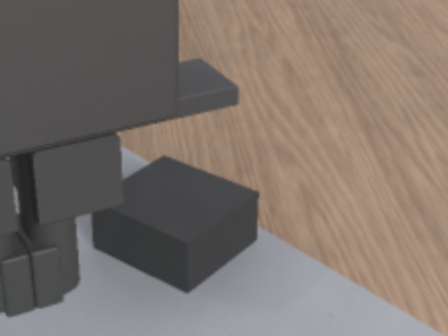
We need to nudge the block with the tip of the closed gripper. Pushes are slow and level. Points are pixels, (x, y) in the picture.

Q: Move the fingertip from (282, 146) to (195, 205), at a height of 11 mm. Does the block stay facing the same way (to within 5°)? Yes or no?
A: Yes
